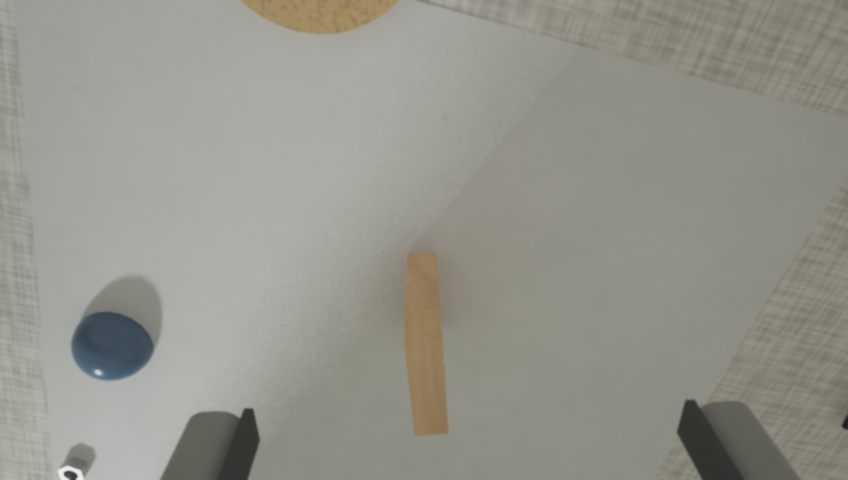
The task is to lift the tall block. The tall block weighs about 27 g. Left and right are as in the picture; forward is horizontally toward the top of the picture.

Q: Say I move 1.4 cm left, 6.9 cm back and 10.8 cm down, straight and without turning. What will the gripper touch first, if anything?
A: Nothing

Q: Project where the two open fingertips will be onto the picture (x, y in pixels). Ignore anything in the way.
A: (308, 357) and (520, 353)
